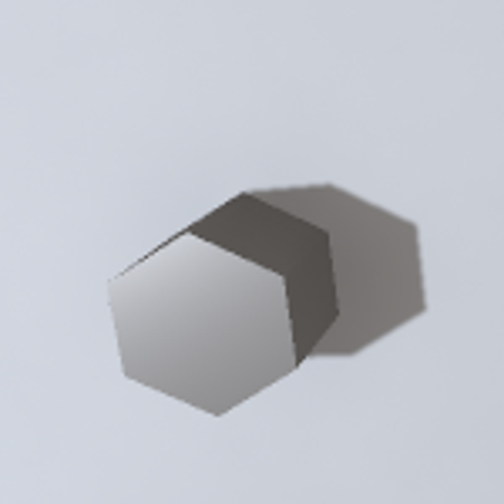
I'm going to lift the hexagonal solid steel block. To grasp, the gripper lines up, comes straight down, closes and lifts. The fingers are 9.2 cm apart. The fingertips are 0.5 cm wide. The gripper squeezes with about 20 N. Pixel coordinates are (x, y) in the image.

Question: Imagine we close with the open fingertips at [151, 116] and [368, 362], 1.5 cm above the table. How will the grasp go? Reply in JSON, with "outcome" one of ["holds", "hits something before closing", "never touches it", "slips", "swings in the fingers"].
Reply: {"outcome": "slips"}
